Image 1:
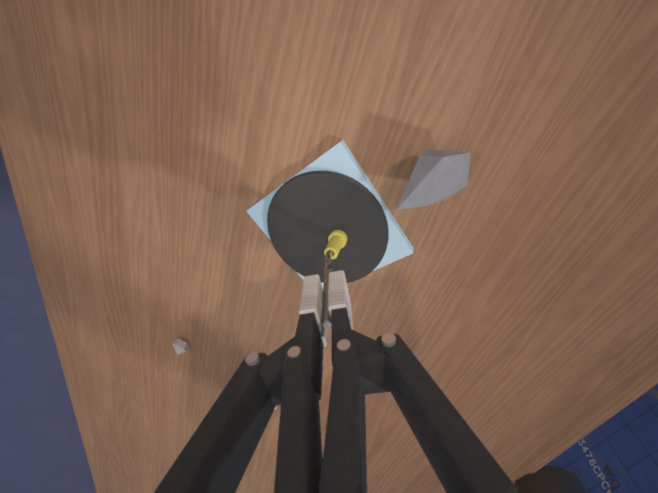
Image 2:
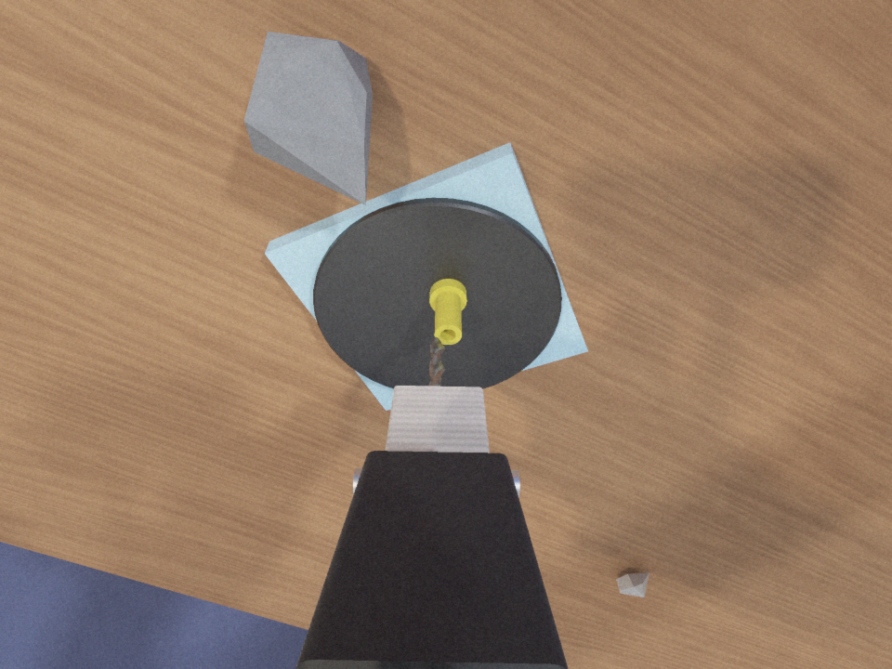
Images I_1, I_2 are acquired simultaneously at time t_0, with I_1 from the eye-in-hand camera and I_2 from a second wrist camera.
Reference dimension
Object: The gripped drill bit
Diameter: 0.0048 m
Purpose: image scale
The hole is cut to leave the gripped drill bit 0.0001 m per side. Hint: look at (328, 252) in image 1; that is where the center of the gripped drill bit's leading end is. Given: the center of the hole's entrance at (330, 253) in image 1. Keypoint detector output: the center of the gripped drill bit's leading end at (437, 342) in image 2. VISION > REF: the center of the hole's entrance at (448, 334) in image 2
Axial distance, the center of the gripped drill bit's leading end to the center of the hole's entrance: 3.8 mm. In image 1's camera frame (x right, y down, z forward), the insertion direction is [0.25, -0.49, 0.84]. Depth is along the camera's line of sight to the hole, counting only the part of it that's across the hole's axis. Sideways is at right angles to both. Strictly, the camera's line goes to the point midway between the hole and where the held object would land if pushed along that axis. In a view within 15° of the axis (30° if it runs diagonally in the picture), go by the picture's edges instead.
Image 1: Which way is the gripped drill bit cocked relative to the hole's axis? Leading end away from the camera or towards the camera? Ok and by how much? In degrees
8 degrees away

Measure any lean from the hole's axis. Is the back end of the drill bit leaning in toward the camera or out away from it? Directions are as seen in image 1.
toward

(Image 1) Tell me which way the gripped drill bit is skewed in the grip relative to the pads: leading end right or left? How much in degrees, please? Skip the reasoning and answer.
0 degrees

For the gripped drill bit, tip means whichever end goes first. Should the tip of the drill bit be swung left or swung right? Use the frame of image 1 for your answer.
It should be swung right.

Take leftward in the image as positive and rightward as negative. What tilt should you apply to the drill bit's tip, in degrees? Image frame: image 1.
-12°

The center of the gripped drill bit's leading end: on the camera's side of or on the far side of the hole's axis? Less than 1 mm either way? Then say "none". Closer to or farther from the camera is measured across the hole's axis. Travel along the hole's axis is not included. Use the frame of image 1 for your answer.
camera's side
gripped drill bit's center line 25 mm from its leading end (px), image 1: (328, 273)
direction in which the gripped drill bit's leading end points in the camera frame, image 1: [0.01, -0.46, 0.89]
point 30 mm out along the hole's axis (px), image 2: (448, 405)
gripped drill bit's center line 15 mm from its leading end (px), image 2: (437, 367)
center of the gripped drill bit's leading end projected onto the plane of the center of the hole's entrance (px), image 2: (438, 334)
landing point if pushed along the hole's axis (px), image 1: (330, 249)
